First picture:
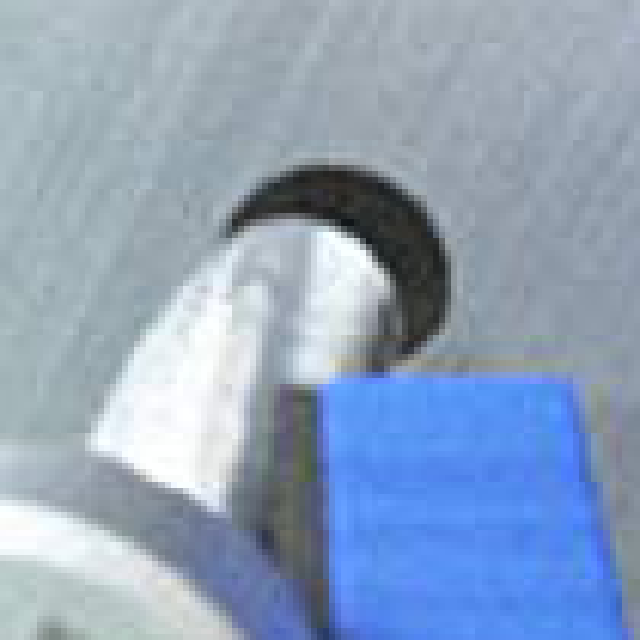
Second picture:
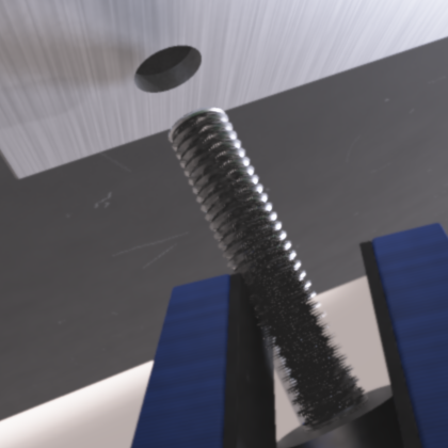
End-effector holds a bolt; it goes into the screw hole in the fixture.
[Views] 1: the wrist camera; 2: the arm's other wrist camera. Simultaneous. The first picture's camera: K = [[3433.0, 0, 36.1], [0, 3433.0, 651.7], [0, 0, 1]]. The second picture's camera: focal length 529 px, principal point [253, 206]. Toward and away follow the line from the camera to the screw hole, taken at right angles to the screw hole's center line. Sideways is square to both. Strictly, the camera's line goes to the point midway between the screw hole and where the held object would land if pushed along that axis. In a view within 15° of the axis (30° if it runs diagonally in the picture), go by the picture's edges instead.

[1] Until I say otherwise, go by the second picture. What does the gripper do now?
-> Move the bolt 1 mm towards the camera. Then slide it straight in.
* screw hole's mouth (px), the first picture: [331, 282]
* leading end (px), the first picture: [293, 321]
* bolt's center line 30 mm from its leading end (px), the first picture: [113, 610]
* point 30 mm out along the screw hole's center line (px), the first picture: [173, 539]
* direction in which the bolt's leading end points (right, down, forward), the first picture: [0.24, -0.36, 0.90]
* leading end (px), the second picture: [196, 124]
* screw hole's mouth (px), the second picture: [168, 70]
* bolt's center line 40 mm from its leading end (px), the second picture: [345, 433]
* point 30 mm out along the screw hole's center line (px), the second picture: [269, 279]
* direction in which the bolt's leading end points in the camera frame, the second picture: [-0.43, -0.86, 0.27]
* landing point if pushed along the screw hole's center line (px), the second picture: [171, 72]
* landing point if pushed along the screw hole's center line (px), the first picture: [330, 263]
